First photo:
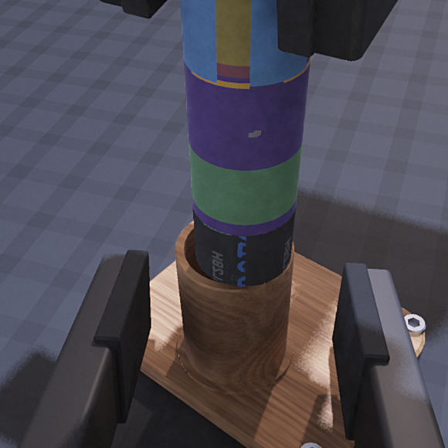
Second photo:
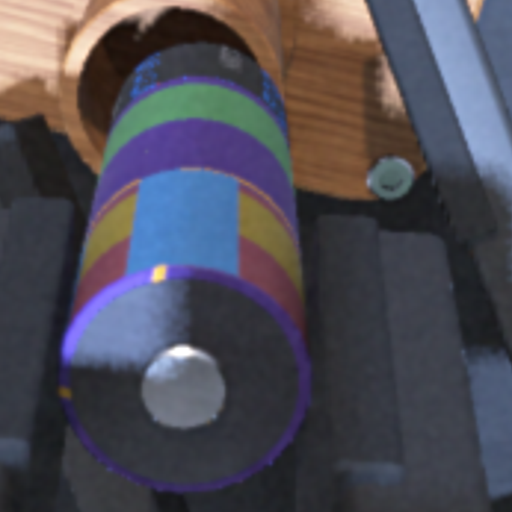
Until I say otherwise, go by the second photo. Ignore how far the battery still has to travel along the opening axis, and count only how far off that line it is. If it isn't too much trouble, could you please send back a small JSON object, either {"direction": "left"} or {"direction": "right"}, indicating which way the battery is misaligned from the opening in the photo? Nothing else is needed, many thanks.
{"direction": "right"}
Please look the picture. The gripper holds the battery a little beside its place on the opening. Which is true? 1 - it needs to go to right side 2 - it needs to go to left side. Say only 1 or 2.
2
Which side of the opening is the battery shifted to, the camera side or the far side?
The far side, 2.4 mm.
